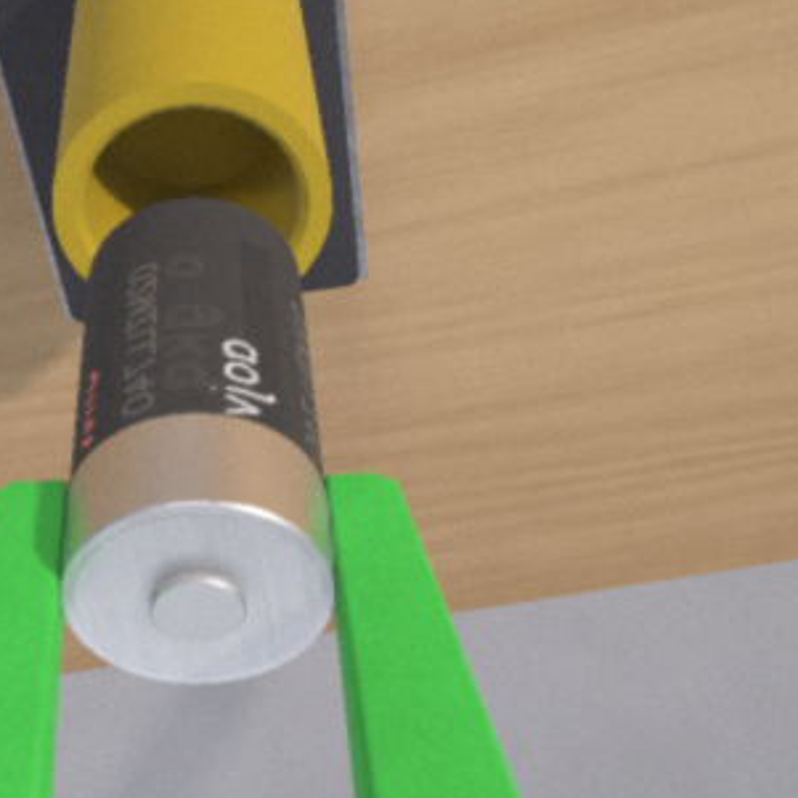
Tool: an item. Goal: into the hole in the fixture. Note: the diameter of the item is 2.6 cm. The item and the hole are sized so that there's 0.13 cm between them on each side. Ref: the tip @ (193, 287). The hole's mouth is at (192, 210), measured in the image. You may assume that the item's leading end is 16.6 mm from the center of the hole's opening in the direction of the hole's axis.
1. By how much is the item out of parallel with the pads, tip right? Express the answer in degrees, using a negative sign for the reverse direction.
0.4
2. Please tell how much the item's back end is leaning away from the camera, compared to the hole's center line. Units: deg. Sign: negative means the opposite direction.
0.0
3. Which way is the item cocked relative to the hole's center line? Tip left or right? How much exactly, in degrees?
0.4 deg right
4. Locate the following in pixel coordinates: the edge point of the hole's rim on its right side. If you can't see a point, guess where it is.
(301, 207)
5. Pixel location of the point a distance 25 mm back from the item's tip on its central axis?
(195, 423)
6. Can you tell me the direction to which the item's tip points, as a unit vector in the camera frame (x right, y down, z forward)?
[0.00, -0.67, 0.74]
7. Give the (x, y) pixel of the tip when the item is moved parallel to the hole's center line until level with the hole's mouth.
(192, 213)
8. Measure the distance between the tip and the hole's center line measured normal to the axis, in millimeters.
0.4
